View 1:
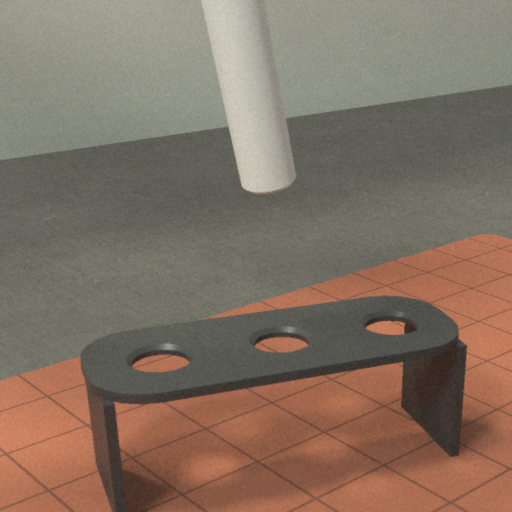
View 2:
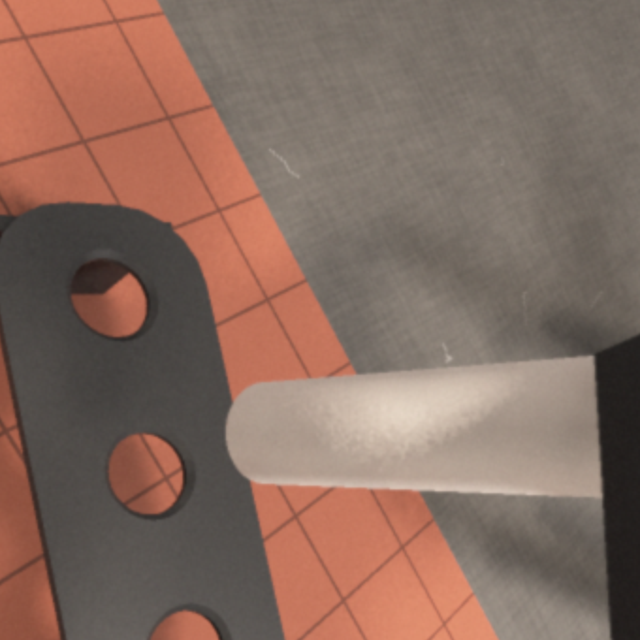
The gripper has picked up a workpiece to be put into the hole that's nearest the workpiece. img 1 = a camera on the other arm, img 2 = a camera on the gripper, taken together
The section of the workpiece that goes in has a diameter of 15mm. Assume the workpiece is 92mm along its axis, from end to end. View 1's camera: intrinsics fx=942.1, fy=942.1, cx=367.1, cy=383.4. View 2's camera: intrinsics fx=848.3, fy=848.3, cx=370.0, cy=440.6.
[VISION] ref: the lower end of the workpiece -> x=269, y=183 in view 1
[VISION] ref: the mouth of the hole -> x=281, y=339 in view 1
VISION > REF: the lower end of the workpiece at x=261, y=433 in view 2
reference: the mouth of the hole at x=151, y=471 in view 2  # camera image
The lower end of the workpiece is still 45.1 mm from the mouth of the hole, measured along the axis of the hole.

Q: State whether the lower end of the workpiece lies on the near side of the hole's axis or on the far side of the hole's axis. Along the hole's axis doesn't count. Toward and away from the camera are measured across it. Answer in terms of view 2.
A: near side
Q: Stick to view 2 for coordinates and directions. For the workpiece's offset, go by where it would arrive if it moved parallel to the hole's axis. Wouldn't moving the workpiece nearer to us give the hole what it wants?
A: No
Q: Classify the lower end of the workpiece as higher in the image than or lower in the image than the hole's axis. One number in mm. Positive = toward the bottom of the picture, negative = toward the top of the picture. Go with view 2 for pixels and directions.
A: 0.5
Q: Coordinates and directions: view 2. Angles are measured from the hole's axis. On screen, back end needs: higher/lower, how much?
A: Higher, 13°
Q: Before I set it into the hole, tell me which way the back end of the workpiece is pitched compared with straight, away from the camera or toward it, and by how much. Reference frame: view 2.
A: Away from the camera by 4°
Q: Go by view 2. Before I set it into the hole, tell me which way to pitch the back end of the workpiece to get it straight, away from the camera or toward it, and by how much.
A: Toward the camera by 4°
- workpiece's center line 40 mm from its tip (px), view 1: x=239, y=34
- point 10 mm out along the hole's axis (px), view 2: x=175, y=462
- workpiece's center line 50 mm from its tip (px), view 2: x=560, y=427
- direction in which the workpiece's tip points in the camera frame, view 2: [-0.74, 0.01, 0.67]
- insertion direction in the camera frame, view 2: [-0.63, 0.19, 0.75]
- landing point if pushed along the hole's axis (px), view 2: x=134, y=481
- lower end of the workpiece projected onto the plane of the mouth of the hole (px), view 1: x=273, y=334
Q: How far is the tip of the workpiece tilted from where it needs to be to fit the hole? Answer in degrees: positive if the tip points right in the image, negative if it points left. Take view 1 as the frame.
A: +9°
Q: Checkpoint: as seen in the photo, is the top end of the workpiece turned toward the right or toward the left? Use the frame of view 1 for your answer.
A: left
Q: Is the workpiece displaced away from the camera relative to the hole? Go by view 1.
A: Yes
